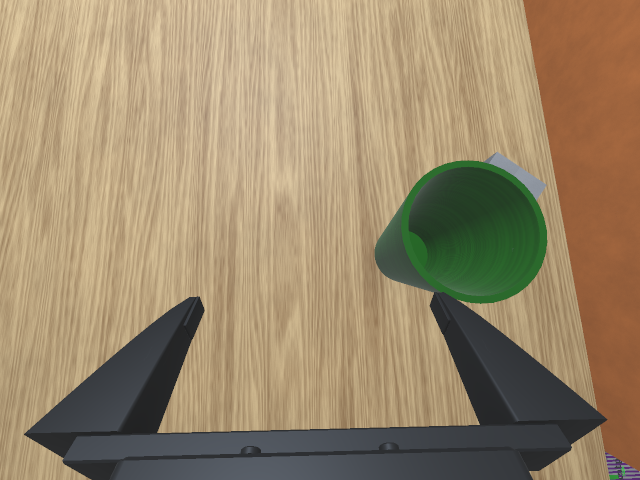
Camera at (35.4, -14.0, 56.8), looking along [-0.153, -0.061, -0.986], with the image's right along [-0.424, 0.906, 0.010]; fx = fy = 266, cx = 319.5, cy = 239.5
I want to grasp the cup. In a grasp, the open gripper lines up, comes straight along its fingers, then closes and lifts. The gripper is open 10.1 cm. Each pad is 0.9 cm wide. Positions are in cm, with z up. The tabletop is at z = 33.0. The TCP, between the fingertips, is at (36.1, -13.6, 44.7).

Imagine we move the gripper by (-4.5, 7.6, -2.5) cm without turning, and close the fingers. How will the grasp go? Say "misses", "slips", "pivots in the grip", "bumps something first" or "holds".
slips

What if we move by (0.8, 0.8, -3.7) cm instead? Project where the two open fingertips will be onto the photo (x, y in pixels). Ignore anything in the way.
(235, 316) and (412, 313)

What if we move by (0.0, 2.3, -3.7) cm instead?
(265, 316) and (440, 313)

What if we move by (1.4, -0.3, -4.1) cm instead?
(215, 318) and (388, 315)

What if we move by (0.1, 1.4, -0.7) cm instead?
(234, 317) and (452, 312)
